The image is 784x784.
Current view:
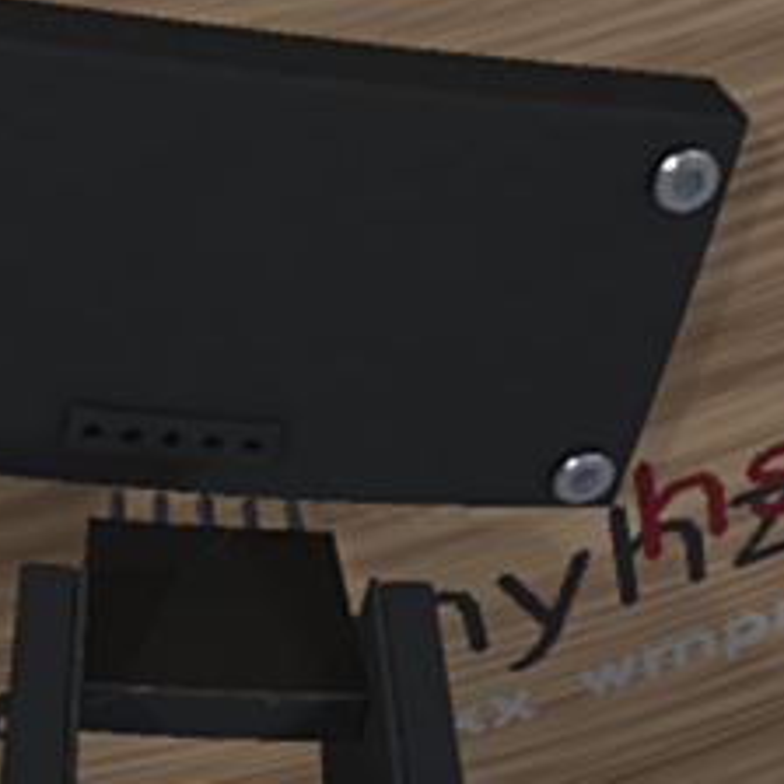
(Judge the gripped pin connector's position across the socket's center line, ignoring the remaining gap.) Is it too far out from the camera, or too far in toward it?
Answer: Too far in toward the camera, 2.5 mm.
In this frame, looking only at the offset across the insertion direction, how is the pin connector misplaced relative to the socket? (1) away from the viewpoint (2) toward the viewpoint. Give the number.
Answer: 2
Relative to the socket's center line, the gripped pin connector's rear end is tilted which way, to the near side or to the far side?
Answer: Near side
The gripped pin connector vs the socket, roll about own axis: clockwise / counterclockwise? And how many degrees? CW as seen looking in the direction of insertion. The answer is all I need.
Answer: 3 degrees counterclockwise
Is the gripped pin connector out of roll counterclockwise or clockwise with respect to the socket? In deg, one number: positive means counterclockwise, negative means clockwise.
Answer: 3
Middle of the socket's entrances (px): [172, 441]
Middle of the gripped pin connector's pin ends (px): [204, 502]
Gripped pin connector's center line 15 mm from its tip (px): [214, 612]
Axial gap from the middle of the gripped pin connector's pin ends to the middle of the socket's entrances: 11.4 mm
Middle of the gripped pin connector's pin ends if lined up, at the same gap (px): [180, 527]
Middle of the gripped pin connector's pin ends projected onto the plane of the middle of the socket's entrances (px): [194, 417]
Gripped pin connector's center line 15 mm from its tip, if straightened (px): [221, 633]
